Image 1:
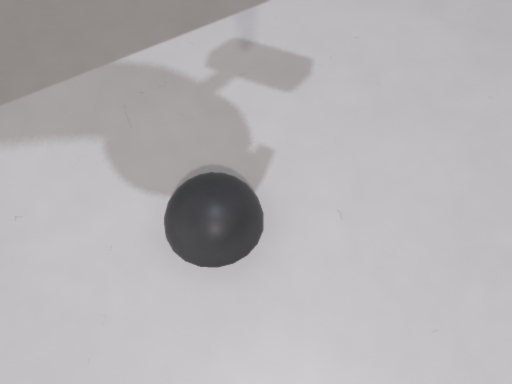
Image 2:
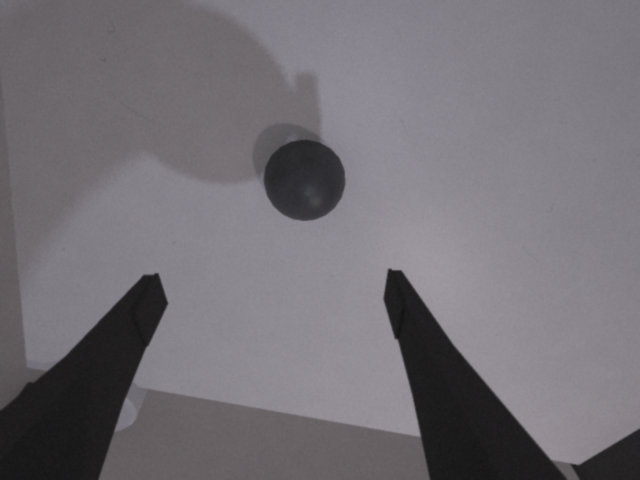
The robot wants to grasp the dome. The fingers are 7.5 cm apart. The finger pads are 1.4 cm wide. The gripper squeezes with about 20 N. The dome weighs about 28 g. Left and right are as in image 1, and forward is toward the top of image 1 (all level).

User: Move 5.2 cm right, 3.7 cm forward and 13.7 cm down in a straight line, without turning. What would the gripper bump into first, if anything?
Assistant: The table
